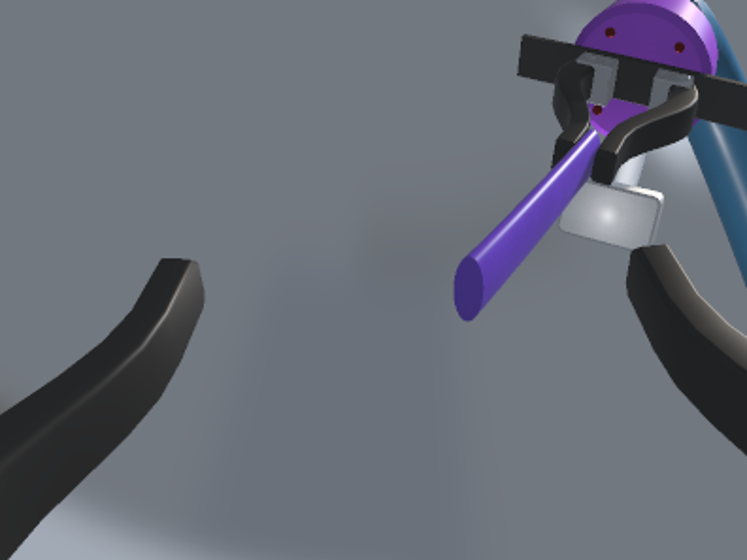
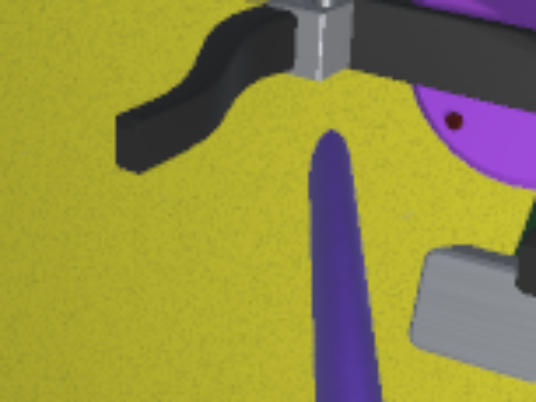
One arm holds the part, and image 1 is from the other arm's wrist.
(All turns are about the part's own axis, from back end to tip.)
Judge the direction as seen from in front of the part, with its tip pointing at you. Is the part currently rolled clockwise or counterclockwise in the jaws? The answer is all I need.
Counterclockwise
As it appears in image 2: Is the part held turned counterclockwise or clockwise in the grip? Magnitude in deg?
Clockwise, 4°
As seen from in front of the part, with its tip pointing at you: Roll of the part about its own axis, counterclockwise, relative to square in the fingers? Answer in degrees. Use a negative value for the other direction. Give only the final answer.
4
